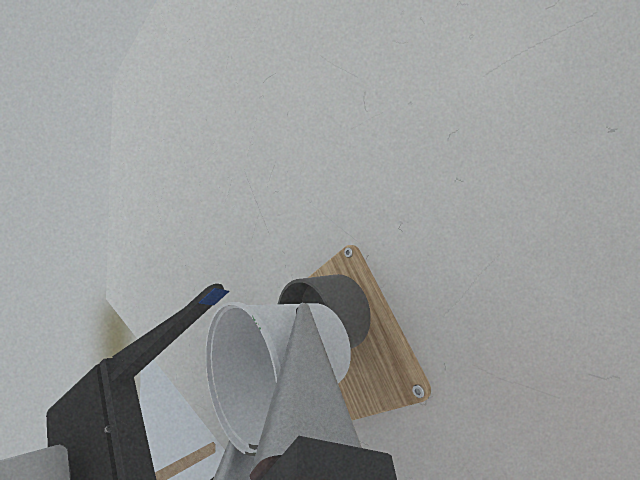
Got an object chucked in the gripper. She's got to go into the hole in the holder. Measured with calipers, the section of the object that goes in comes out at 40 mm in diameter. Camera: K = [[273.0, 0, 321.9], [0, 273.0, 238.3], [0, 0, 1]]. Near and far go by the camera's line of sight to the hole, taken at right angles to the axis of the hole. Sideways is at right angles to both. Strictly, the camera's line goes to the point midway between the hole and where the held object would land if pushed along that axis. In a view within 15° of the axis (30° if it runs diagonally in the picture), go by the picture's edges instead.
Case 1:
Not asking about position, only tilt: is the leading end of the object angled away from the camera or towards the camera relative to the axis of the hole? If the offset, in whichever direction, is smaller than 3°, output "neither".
neither

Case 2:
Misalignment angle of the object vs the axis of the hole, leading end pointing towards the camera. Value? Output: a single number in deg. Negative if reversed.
0

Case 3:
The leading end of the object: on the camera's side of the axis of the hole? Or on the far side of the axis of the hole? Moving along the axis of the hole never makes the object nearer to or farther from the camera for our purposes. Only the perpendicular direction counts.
camera's side

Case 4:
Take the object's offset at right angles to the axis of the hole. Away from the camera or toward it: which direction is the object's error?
Toward the camera.
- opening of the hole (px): (301, 321)
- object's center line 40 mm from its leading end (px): (250, 369)
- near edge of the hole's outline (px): (327, 311)
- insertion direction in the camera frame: [0.69, 0.02, 0.72]
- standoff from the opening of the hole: 2 mm
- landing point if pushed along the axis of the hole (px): (322, 342)
